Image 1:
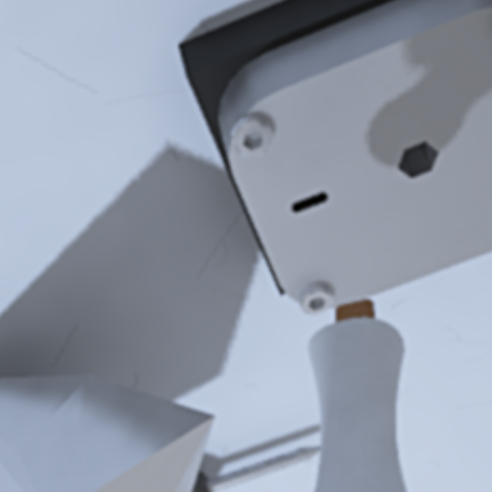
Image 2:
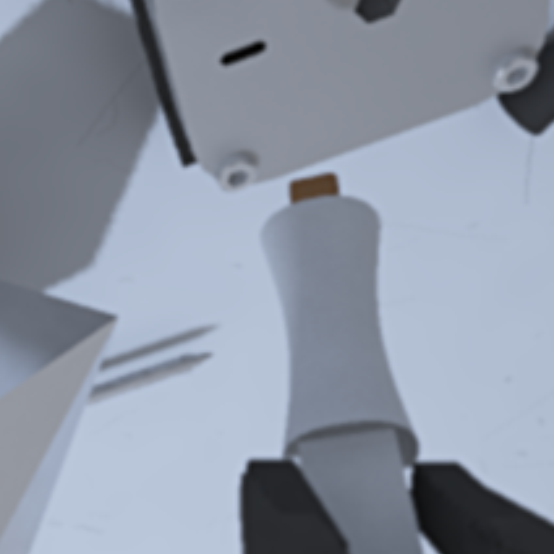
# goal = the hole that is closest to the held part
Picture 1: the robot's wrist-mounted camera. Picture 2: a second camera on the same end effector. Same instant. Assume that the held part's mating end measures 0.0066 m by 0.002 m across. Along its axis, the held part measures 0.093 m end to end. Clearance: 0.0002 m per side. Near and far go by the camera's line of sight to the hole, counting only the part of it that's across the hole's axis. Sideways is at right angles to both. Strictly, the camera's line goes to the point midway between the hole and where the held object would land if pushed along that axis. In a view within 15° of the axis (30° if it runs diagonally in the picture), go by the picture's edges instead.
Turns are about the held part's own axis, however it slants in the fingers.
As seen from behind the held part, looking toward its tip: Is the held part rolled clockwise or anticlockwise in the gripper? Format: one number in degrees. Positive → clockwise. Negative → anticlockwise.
-18
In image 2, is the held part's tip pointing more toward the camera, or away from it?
Away
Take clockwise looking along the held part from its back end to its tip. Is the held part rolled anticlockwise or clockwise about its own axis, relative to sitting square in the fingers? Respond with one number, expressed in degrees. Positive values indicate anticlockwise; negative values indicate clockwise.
+18
